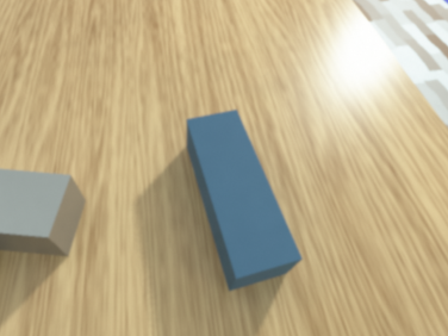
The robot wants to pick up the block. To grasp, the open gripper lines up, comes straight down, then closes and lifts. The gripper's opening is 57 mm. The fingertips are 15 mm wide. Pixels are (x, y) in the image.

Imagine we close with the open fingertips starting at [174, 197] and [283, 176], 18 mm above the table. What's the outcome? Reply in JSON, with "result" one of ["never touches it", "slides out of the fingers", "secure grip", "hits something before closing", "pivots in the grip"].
{"result": "secure grip"}
